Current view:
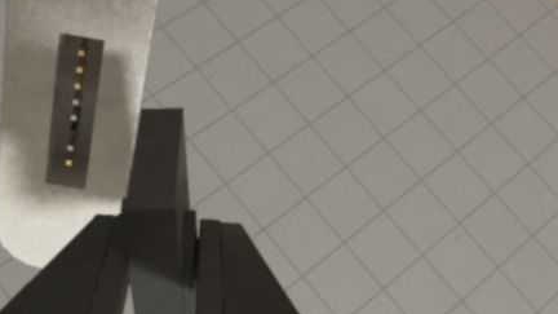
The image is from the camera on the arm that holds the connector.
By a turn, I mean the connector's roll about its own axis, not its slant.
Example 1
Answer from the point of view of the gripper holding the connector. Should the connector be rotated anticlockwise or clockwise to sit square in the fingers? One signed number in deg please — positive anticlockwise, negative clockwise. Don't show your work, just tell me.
-6.1
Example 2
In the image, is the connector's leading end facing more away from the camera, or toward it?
away
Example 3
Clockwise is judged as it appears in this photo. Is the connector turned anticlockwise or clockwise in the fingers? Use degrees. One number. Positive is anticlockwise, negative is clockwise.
+6.1
